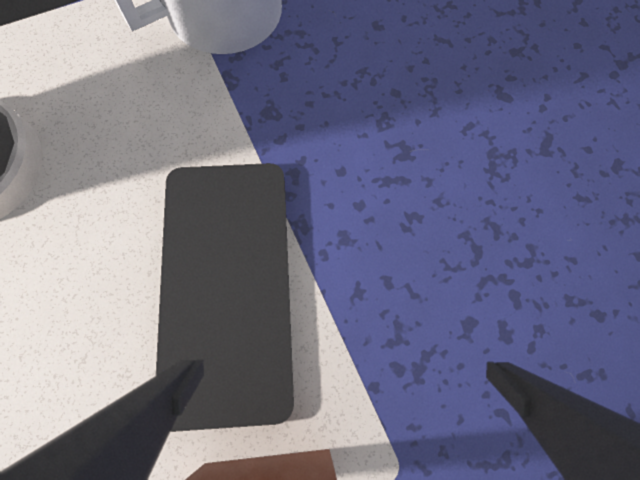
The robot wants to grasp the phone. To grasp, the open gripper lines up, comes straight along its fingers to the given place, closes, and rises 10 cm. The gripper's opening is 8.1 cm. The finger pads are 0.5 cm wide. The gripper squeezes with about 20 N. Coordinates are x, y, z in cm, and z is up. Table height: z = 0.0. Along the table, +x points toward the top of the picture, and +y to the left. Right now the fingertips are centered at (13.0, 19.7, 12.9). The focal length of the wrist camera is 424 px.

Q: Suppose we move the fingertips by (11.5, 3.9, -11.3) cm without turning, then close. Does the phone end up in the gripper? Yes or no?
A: No

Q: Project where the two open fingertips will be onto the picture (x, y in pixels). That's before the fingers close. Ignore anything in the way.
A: (199, 176) and (329, 178)

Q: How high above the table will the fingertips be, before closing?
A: 1.6 cm
